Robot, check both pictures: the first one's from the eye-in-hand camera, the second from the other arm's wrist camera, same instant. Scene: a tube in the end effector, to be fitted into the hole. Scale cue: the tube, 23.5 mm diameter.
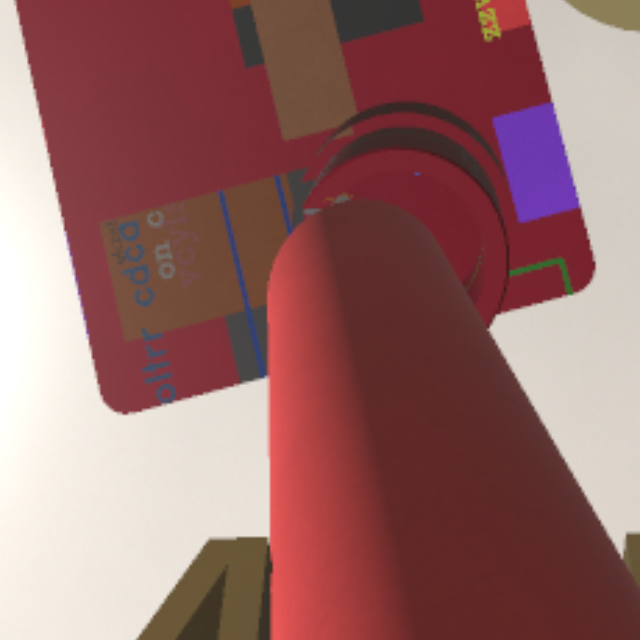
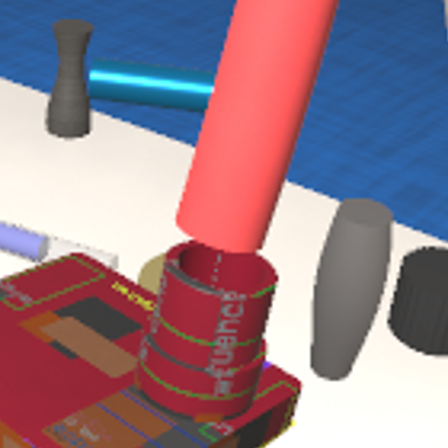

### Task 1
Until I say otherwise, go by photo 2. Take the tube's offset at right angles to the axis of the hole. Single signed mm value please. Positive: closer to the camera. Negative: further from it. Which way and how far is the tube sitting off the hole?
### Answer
4.3

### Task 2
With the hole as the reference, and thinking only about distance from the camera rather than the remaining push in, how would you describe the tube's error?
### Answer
Closer to the camera than the target
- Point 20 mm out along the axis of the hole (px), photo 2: [236, 197]
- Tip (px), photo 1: [359, 293]
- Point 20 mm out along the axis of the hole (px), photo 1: [395, 298]
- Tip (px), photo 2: [219, 231]
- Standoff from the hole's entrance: 11.7 mm
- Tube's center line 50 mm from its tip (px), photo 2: [276, 42]

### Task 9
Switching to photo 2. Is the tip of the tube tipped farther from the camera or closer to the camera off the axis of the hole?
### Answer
Closer
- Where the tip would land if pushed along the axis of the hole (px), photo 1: [364, 271]

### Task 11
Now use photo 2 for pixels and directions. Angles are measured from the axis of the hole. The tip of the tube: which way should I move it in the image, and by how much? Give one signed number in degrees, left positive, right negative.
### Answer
-6°

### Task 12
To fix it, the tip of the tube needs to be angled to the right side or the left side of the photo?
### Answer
It needs to be angled to the right side.
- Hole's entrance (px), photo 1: [399, 260]
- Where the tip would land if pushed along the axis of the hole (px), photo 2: [210, 271]

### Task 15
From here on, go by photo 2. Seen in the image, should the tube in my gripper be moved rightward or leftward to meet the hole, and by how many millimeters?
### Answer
Rightward, 2.5 mm

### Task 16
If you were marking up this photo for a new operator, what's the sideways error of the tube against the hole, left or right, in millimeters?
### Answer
Left, 2.5 mm
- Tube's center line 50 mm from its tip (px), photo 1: [399, 438]
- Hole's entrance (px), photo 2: [221, 266]

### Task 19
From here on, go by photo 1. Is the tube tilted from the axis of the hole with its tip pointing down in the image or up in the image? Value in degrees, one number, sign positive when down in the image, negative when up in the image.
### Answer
0

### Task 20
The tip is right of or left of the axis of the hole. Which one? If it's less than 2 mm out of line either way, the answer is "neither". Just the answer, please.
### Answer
Left

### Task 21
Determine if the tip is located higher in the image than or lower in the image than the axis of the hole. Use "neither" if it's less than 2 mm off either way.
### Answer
neither
